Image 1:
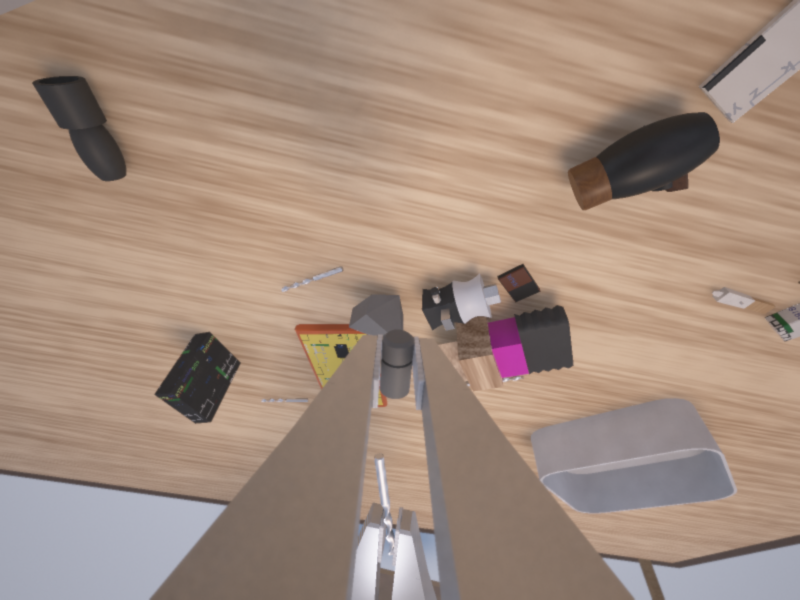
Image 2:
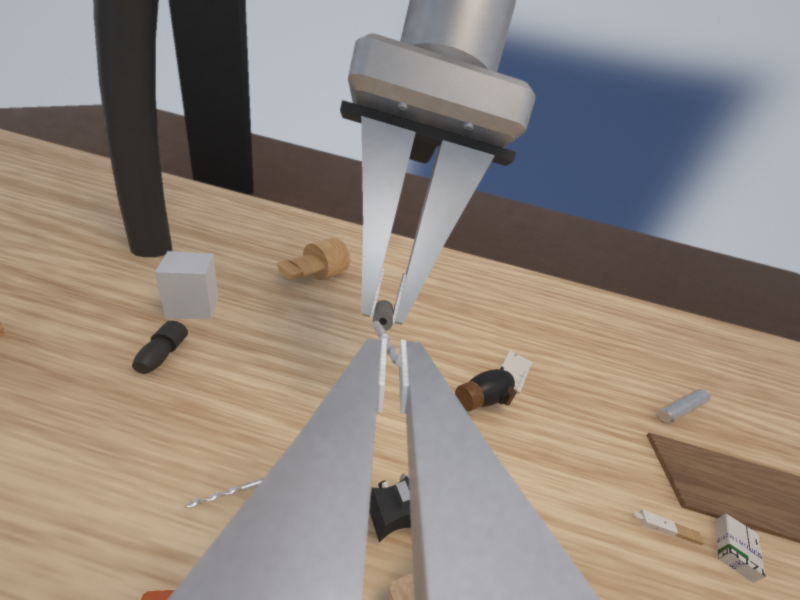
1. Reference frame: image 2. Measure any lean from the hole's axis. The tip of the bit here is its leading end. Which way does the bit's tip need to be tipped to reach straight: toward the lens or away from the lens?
Toward the lens, by 8.3°.
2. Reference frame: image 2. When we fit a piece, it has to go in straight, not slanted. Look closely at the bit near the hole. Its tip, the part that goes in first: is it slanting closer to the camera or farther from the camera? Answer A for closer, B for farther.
B
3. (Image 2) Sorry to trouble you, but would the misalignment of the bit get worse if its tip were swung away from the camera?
Yes
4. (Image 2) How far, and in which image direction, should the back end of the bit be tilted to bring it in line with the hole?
10.6° to the left
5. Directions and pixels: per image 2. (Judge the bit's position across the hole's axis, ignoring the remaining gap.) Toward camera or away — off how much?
8.8 mm toward the camera.
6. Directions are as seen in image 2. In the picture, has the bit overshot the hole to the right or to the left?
It has overshot to the left.
